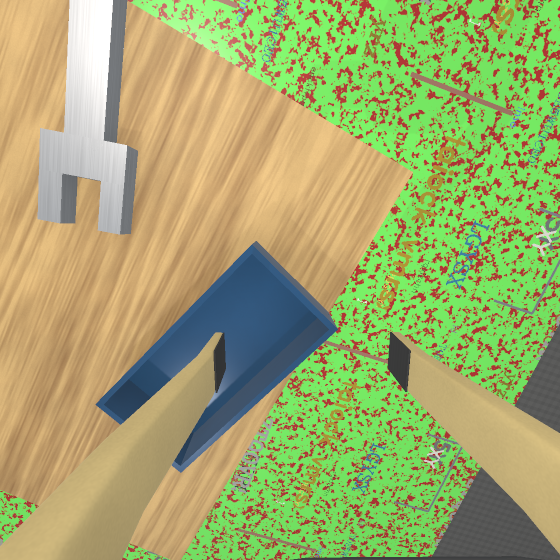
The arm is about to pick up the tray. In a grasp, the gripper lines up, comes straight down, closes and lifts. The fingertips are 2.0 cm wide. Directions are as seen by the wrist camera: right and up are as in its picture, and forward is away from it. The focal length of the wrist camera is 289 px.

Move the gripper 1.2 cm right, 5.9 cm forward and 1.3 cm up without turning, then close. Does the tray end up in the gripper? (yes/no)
yes

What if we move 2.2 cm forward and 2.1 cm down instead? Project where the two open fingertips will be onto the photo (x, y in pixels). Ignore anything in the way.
[232, 377] and [374, 376]

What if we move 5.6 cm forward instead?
[240, 331] and [358, 330]

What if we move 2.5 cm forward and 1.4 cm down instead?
[233, 363] and [372, 363]
